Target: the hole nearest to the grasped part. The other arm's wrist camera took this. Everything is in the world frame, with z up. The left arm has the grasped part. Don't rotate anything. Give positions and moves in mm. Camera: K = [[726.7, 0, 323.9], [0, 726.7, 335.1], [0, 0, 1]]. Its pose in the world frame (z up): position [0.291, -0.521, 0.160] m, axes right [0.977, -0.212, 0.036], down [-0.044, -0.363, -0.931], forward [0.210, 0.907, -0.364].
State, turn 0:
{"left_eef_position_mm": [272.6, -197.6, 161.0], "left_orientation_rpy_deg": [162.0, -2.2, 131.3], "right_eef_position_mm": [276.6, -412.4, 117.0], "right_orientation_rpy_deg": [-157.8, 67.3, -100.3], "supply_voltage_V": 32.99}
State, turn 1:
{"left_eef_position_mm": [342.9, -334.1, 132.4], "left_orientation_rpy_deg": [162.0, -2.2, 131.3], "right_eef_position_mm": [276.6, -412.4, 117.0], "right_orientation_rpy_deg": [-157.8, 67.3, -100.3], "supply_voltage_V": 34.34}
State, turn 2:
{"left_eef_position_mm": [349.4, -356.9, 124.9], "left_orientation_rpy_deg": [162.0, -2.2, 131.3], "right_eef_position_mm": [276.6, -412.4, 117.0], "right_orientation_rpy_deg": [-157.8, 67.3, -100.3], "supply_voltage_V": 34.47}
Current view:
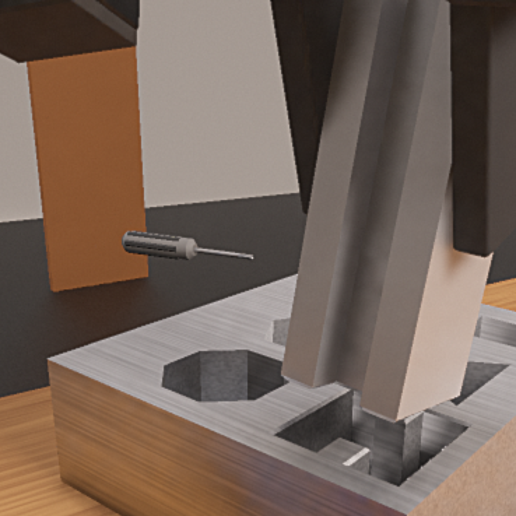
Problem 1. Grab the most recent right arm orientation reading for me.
[-157.8, 67.3, -100.3]
